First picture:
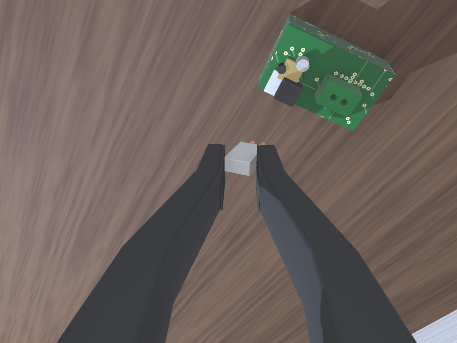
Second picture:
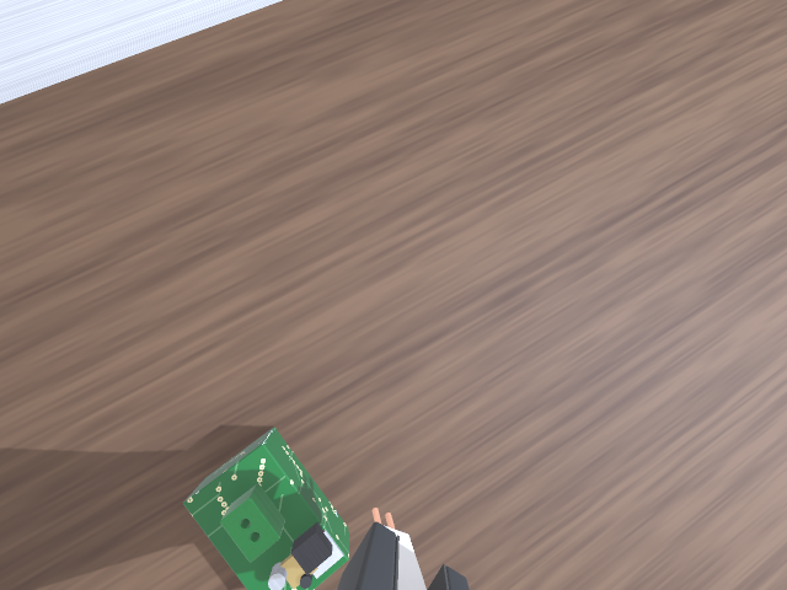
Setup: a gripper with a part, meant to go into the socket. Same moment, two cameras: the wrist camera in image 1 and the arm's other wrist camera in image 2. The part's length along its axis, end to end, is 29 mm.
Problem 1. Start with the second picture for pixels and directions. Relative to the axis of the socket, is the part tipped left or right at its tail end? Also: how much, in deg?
8.6° right

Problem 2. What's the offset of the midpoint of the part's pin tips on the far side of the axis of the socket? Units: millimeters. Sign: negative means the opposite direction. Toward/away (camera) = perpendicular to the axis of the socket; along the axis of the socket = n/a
-8.4

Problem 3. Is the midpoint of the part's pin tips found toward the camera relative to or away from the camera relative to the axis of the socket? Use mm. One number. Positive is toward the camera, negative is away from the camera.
+8.4

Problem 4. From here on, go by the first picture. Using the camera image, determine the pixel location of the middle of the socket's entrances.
(338, 100)

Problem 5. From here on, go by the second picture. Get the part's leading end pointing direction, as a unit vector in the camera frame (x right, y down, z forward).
[-0.25, -0.19, 0.95]

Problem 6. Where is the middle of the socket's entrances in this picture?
(249, 530)

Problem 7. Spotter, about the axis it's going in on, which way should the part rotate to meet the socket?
Clockwise

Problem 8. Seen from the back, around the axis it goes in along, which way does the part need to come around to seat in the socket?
Clockwise

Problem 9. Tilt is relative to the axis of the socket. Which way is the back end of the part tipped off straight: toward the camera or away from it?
The back end is tipped away from the camera.

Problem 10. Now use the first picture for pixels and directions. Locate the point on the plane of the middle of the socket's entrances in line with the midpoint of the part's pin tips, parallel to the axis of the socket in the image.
(258, 142)

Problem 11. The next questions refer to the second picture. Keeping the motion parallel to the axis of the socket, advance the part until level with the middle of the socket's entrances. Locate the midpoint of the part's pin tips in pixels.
(381, 510)

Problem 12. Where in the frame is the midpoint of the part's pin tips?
(381, 512)

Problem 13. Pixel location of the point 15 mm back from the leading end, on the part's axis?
(393, 556)

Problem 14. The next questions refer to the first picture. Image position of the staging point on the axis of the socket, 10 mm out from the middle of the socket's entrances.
(341, 110)

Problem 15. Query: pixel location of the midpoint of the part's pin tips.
(258, 143)

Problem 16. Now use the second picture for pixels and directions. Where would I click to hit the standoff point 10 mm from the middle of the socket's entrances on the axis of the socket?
(239, 553)

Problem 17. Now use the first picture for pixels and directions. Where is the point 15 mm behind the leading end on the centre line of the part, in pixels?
(247, 154)
